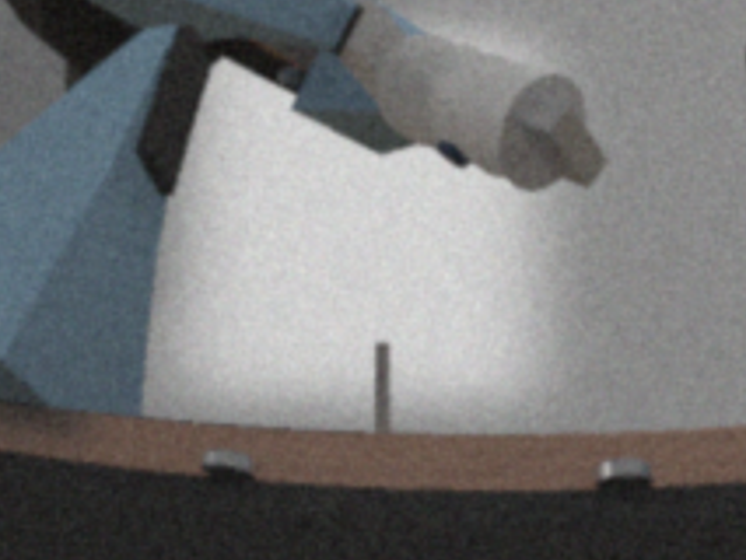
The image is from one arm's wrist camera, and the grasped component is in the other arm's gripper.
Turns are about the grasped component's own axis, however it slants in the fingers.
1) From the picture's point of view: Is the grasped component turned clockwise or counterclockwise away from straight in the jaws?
Clockwise
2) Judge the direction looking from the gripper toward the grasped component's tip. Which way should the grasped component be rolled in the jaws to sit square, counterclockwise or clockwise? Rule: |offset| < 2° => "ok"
Clockwise
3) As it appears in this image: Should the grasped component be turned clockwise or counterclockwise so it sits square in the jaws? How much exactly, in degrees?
Counterclockwise, 16°
